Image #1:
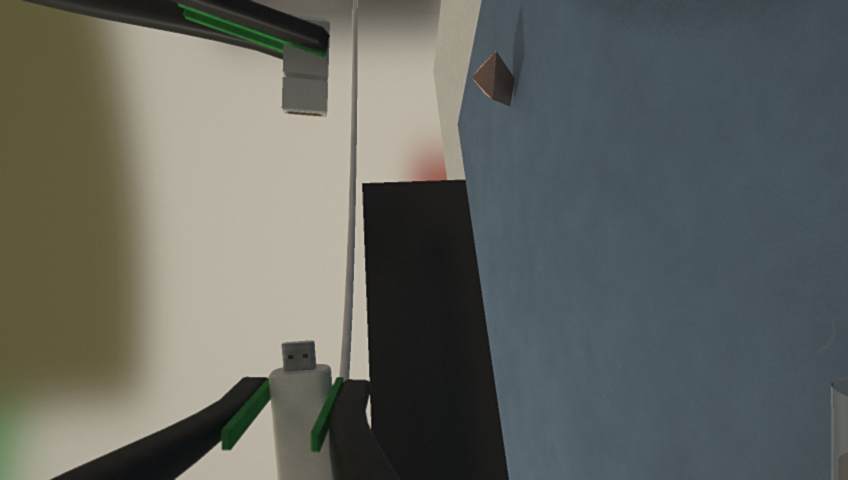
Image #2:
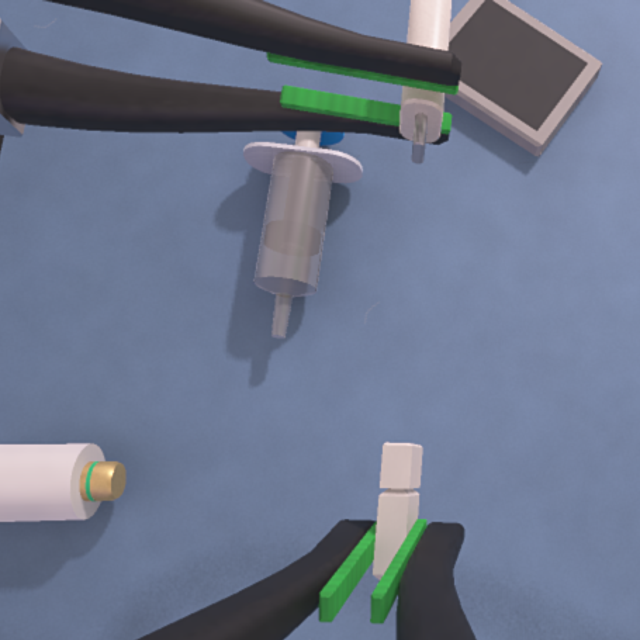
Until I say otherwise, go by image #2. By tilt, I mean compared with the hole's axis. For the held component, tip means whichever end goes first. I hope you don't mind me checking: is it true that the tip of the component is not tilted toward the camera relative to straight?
No

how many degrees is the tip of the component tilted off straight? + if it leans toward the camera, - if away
+6°

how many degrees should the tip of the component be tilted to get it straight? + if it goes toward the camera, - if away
-6°

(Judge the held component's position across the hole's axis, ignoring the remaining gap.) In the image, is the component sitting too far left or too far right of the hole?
Left

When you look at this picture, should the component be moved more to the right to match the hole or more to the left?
right

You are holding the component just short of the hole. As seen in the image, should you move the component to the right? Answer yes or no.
Yes
